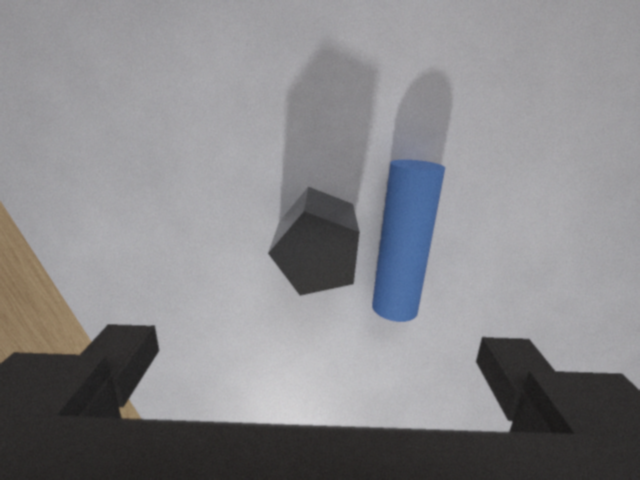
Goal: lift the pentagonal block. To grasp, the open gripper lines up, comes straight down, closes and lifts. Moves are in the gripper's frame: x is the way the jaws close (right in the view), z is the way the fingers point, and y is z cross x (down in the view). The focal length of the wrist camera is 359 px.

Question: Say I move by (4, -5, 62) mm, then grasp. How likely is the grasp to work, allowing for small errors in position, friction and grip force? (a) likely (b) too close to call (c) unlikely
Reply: b

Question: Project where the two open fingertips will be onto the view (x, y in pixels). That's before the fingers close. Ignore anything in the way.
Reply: (222, 244) and (437, 251)

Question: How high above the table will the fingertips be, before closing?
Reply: 43 mm

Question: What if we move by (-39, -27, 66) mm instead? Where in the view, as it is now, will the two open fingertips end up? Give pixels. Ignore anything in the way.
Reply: (126, 193) and (348, 201)

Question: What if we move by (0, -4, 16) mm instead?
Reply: (175, 300) and (462, 310)

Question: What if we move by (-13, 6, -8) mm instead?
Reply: (106, 369) and (441, 380)

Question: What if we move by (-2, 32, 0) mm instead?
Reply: (164, 411) and (453, 421)

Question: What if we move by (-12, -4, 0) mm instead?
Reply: (117, 325) and (442, 336)

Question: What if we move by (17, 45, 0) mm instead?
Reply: (221, 440) and (499, 450)
